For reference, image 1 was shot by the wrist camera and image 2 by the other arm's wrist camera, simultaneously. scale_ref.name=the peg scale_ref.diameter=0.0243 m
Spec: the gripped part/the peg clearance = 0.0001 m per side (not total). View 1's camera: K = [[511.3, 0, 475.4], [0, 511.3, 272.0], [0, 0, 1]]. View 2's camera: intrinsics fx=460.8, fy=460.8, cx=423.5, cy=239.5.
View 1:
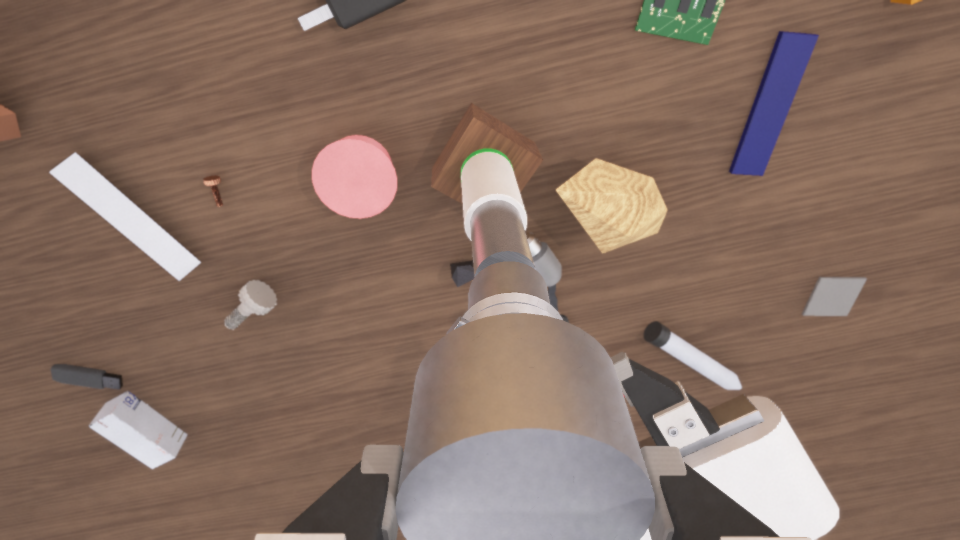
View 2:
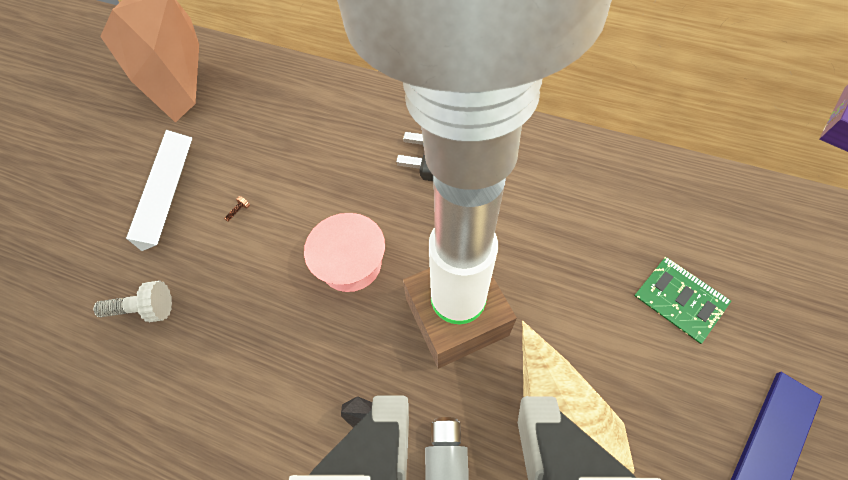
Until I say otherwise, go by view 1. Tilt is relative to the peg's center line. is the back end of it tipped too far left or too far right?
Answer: left
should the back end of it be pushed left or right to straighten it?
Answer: right
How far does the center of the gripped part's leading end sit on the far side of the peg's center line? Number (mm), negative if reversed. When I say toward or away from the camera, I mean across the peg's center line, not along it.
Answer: -0.4
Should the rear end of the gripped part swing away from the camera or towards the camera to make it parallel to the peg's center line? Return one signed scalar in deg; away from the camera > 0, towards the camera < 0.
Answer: 1
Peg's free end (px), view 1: (505, 278)
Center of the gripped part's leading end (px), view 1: (508, 294)
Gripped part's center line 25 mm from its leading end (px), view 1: (511, 337)
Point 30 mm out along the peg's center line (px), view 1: (514, 325)
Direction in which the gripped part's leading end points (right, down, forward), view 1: [0.01, -0.53, 0.85]
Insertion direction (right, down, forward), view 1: [-0.05, -0.53, 0.84]
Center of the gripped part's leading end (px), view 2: (471, 153)
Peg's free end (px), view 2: (469, 176)
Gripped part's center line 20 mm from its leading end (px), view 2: (471, 105)
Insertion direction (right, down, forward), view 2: [0.03, 0.48, 0.87]
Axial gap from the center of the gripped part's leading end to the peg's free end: 11.7 mm
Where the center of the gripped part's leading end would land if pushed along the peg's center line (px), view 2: (469, 175)
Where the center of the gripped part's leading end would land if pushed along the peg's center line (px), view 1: (504, 277)
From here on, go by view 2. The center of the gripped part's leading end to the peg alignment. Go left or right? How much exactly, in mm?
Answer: 0.1 mm right
